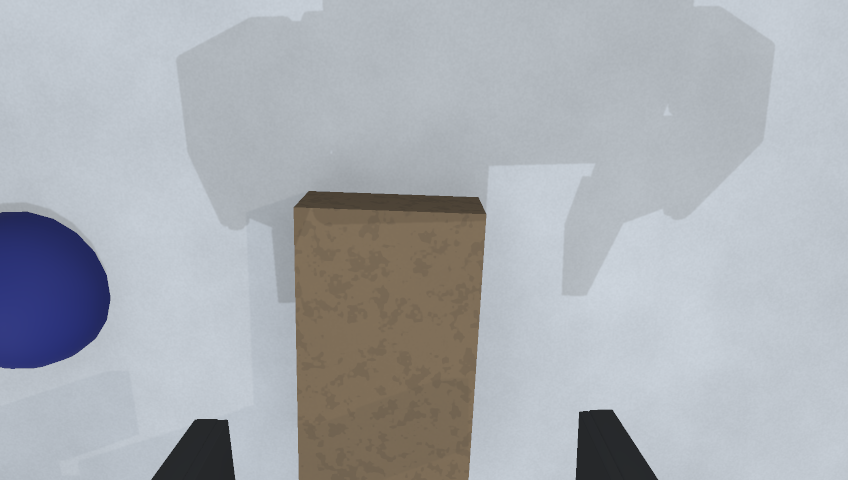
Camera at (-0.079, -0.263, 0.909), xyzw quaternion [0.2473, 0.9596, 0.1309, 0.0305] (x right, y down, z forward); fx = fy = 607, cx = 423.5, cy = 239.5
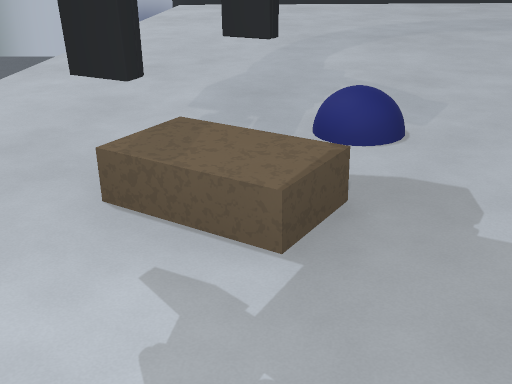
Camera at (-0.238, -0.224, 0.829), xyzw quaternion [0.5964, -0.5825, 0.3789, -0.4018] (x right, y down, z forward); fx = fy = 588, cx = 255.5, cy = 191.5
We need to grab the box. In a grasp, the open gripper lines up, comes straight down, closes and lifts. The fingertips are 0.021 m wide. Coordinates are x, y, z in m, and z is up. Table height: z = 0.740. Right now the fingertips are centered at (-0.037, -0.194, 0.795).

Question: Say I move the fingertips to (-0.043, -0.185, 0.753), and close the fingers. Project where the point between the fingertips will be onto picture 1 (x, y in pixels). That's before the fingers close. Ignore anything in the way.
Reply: (440, 382)

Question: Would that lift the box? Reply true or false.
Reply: false

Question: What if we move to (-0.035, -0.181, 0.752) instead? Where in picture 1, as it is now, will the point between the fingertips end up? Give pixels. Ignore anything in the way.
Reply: (426, 405)
